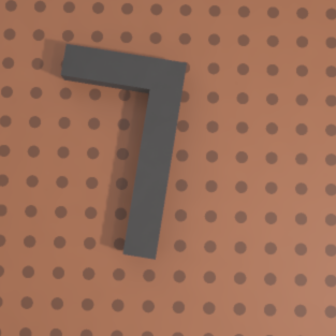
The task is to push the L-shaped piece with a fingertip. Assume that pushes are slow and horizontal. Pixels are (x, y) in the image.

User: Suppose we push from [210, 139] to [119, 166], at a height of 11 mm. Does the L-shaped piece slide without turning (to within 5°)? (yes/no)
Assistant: no
